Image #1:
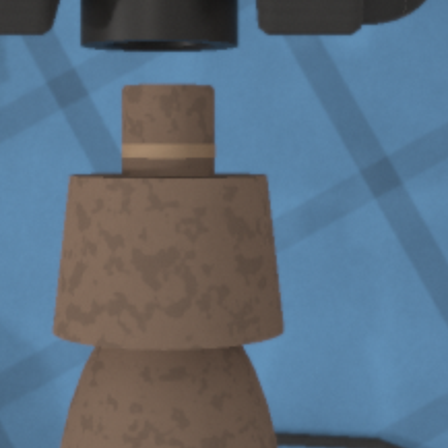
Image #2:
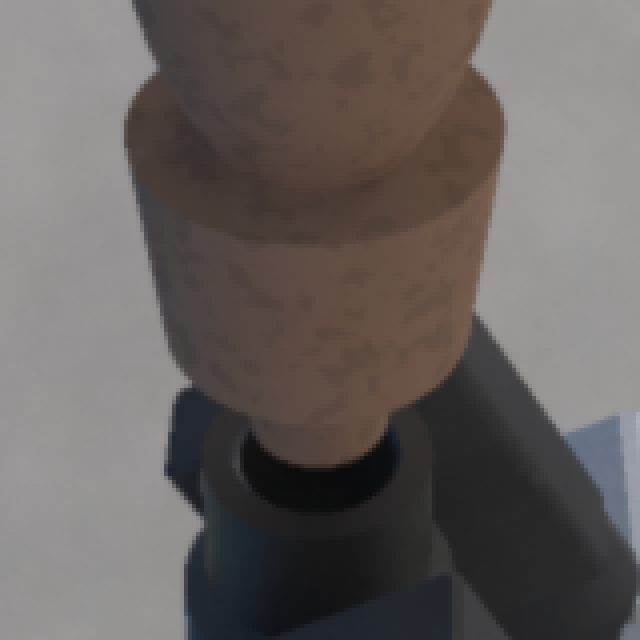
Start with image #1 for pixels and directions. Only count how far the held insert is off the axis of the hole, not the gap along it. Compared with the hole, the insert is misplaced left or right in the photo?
Right
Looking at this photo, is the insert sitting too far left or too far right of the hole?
It's sitting too far right.
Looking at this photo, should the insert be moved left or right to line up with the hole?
It should be moved left.
